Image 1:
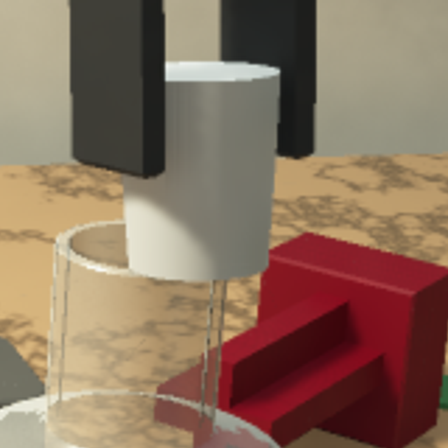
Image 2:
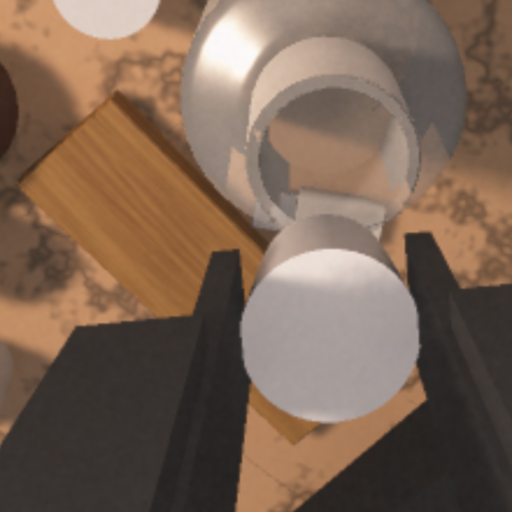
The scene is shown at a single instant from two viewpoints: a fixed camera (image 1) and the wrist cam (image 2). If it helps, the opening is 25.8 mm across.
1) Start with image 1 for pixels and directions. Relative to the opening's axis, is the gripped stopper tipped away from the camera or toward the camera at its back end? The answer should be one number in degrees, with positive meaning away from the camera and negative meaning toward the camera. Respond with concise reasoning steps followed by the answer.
If it were straight, the gripped stopper would be seen about 71° from end-on
It's seen about 78° from end-on
Its back end leans 78 - 71 = 7° away from the camera, so its leading end points toward the camera
Answer: 7
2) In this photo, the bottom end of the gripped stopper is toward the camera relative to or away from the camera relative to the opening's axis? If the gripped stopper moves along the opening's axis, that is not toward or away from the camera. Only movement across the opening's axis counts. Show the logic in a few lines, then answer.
Image 1: leading end at (198, 265), opening at (142, 246)
Image 2: leading end at (325, 277), opening at (334, 160)
Let g be the gap along the axis, d the offset away from image 1's camera, and s the offset to the right in image 1
s ≈ 9.6 mm
In image 1 it looks -2.4 mm out along the axis: 0.95 g + 0.31 d = -2.4
In image 2 it looks 20.1 mm out along the axis: 0.3 g - 0.73 d + 0.62 s = 20.1
Solving: g = 3.3 mm, d = -18.0 mm
Answer: toward
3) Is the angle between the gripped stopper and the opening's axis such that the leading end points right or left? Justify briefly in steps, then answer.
Leading end at (198, 265)
30 mm back along its center line: (197, 83)
If it were straight, that would be at (213, 87)
The difference has a component of 15.9 px left
At about 6.26 px/mm, that's 15.9 / 6.26 = 2.5 mm
Its back end leans asin(2.5 / 30) = 5° that way, so its leading end points right
Answer: right
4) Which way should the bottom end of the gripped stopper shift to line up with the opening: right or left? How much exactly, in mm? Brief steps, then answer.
Leading end at (198, 265), opening at (142, 246)
Gap along the axis ≈ 3.5 mm
Pushed straight in, it lands at (196, 285)
Its miss has a component of 56.9 px right
Scale that way ≈ 5.94 px/mm
Offset = 56.9 / 5.94 = 9.6 mm
Answer: 9.6 mm left
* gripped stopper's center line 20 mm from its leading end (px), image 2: (328, 312)
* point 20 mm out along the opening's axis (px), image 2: (339, 199)
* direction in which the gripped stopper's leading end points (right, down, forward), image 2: [-0.09, -0.18, 0.98]
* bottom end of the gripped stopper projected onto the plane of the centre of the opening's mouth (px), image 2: (324, 270)
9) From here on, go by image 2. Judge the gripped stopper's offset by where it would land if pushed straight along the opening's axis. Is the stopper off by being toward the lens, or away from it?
Away from the lens, 20.1 mm.
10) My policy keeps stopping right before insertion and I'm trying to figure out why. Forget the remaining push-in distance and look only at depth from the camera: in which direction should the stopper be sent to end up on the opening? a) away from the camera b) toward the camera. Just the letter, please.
b
